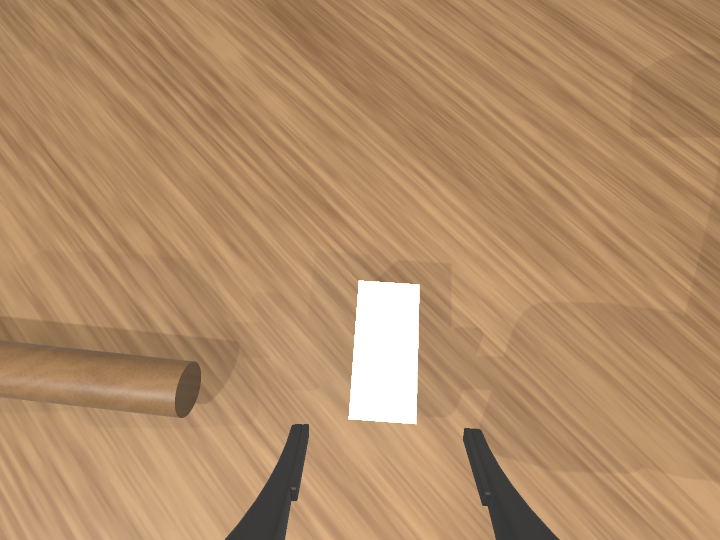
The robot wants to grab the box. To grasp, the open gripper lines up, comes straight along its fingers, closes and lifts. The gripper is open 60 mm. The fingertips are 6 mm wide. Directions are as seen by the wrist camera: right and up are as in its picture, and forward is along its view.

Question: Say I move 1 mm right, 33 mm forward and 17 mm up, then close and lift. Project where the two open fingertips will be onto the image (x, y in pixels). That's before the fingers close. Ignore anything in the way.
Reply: (321, 365) and (447, 368)

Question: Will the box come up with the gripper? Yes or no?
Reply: Yes

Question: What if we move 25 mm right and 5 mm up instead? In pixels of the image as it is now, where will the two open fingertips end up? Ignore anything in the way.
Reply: (373, 416) and (527, 420)

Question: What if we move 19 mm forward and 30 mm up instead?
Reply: (314, 342) and (451, 345)

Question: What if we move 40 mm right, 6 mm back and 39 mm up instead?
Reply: (412, 332) and (573, 335)

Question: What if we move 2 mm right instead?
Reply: (315, 429) and (469, 433)
